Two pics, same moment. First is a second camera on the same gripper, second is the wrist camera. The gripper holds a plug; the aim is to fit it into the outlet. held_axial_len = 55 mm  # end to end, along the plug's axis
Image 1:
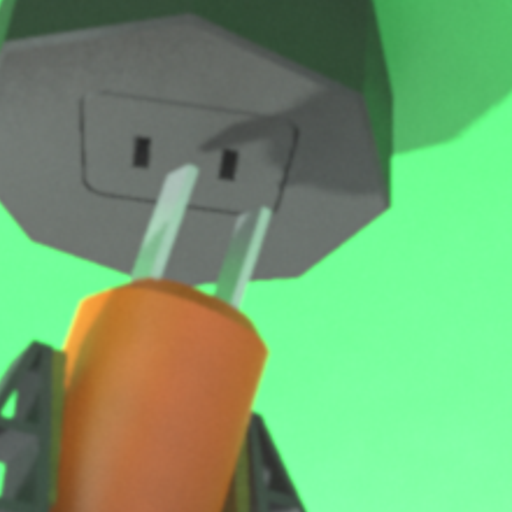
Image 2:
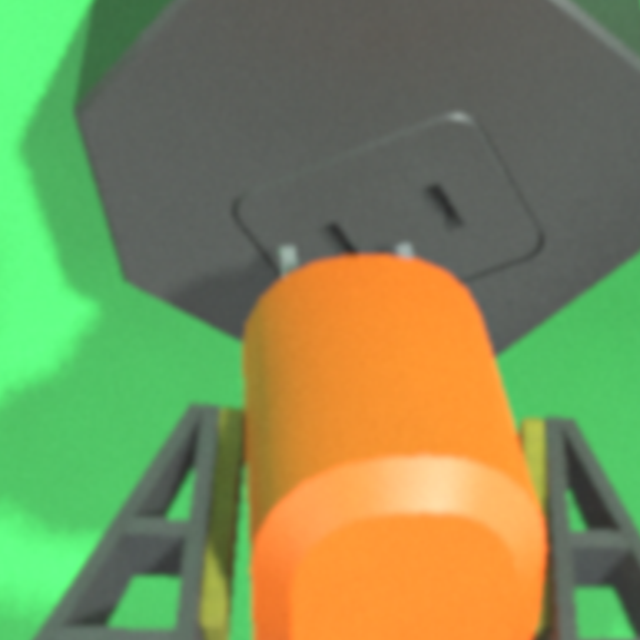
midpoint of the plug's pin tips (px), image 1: (220, 190)
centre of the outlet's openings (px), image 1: (185, 159)
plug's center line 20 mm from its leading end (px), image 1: (176, 318)
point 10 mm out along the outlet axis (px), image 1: (176, 216)
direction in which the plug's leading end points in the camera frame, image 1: [0.30, -0.91, 0.29]
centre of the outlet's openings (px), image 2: (391, 227)
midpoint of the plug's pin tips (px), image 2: (345, 269)
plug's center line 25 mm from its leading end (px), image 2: (366, 399)
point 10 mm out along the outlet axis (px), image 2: (393, 291)
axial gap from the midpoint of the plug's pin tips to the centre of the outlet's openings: 4.4 mm
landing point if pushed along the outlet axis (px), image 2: (345, 241)
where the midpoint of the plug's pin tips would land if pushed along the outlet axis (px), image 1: (223, 166)
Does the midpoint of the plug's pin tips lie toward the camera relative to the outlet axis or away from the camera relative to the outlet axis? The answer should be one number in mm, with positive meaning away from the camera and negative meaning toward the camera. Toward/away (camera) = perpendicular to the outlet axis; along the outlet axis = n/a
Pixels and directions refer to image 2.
2.1
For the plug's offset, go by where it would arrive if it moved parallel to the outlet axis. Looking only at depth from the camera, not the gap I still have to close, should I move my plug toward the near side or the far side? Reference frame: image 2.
Toward the near side.
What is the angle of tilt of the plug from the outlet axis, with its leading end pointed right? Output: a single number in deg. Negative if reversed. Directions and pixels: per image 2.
-5
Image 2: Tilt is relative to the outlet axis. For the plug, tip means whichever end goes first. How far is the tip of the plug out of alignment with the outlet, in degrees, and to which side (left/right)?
5 degrees, left
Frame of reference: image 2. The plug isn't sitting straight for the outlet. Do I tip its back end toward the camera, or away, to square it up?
Away
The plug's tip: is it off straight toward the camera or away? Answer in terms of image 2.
Away, by 15°.
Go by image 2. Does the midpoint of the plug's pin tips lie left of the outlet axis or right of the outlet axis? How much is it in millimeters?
5.2 mm left
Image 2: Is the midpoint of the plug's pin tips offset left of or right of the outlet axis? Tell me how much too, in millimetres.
5.2 mm left
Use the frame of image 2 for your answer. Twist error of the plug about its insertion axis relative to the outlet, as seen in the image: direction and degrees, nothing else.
clockwise 29°
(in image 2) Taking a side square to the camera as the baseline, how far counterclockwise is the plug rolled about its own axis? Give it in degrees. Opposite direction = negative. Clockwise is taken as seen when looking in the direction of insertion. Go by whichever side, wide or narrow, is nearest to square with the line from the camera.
-9
